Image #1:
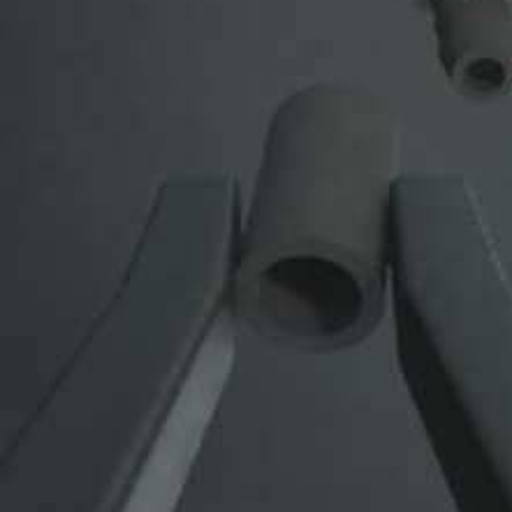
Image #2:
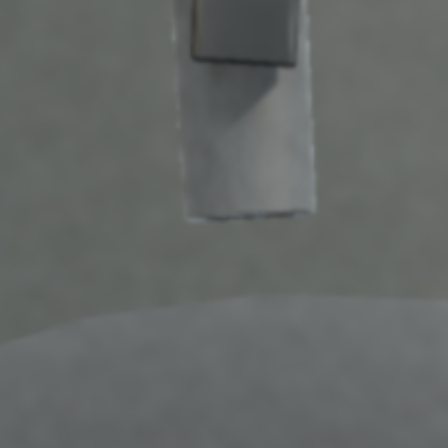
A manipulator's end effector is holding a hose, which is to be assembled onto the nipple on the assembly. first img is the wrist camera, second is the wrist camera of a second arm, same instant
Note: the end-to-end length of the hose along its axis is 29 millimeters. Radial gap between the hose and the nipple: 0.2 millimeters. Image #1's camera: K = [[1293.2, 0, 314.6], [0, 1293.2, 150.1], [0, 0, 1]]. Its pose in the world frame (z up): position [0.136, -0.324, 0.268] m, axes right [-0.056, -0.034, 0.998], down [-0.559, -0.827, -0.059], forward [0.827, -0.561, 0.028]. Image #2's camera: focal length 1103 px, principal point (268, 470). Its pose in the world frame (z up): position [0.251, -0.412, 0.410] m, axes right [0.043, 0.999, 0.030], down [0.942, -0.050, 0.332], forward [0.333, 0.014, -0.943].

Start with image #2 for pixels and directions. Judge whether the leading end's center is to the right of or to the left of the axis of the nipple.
Left
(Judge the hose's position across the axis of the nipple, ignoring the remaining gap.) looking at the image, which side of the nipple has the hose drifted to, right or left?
left
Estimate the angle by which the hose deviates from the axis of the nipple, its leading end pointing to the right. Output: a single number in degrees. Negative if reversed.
0
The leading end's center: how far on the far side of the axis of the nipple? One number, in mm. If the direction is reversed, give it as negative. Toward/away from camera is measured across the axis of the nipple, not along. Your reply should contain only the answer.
19.3
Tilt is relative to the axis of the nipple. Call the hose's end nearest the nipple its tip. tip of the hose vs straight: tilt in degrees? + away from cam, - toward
-6°
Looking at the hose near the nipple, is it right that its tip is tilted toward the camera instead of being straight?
Yes
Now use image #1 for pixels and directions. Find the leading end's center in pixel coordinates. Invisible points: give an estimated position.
(333, 137)
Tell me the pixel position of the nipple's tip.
(484, 75)
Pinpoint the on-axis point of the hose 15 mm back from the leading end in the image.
(321, 212)
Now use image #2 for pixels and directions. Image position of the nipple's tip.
(271, 333)
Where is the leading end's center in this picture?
(250, 217)
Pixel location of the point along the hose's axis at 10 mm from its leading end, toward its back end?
(245, 130)
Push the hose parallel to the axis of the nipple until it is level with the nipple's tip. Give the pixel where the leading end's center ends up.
(254, 309)
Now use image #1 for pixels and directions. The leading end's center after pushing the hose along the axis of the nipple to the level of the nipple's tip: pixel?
(332, 90)
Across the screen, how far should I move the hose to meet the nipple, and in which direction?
19.4 mm to the right
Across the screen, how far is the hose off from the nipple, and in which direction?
19.4 mm to the left
